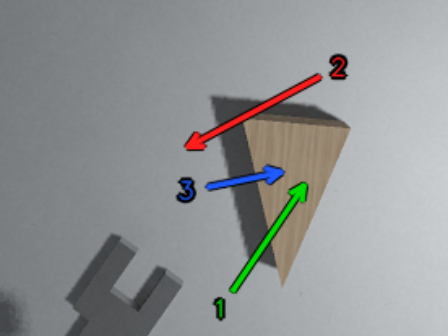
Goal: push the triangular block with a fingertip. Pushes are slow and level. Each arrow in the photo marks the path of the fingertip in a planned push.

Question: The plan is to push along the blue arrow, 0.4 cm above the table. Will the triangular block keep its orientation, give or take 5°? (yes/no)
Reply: yes
